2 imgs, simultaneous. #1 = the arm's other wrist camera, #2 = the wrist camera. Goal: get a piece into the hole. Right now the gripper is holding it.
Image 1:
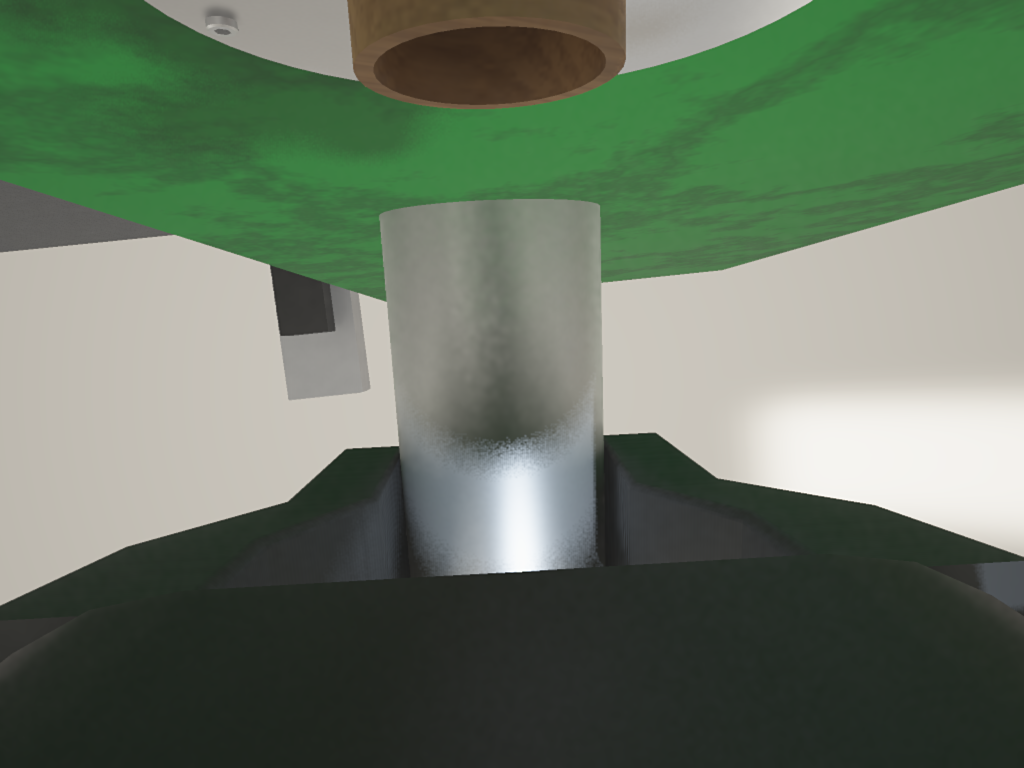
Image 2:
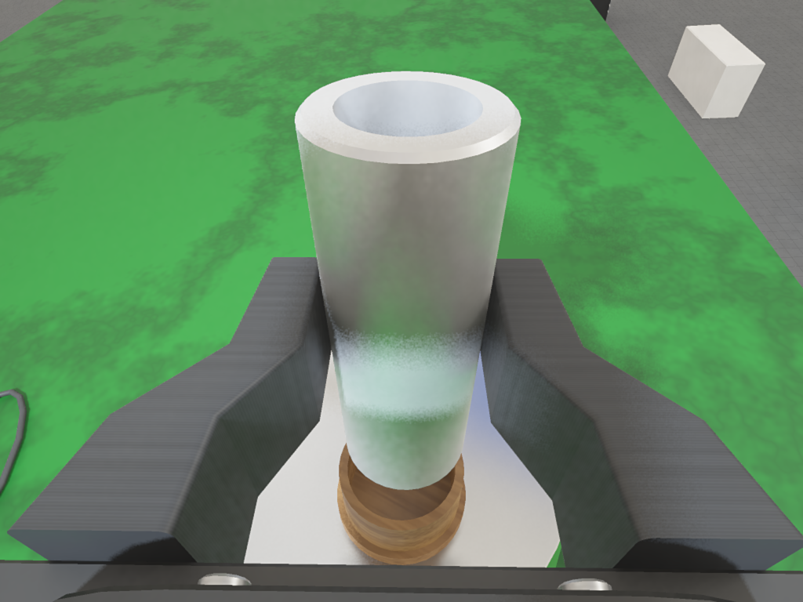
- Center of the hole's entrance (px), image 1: [490, 73]
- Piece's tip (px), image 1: [490, 212]
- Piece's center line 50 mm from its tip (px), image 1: [506, 531]
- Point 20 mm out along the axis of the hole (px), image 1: [497, 220]
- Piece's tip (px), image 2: [405, 432]
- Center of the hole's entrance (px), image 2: [401, 464]
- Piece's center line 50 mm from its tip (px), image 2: [406, 295]
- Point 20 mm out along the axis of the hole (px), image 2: [401, 428]
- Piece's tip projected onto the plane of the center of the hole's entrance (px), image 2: [404, 465]
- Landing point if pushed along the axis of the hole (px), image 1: [483, 72]
